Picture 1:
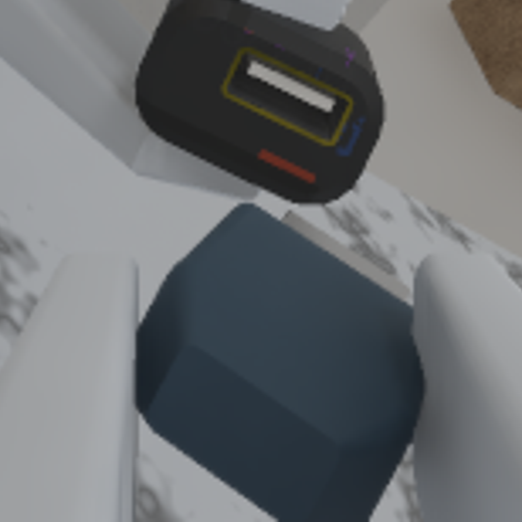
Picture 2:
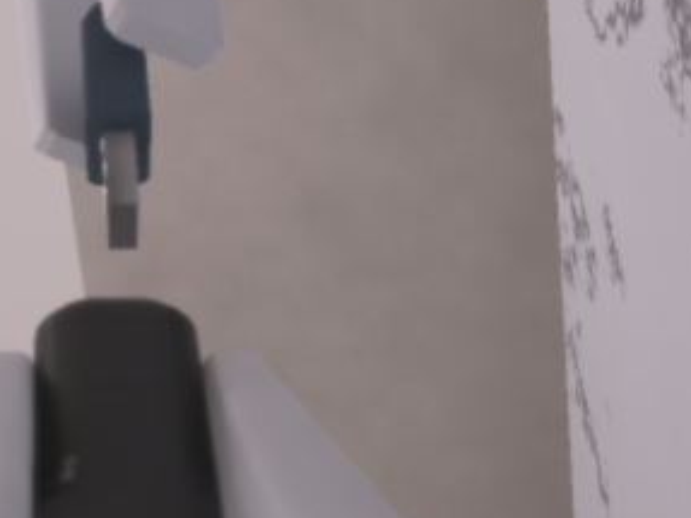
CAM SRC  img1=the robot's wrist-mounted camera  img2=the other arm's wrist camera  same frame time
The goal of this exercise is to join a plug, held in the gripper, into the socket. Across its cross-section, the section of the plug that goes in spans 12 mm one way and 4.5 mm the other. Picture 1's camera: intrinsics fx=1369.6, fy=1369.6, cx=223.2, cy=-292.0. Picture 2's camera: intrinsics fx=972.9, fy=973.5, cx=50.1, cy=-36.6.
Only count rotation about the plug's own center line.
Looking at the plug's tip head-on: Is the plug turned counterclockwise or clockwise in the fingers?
counterclockwise
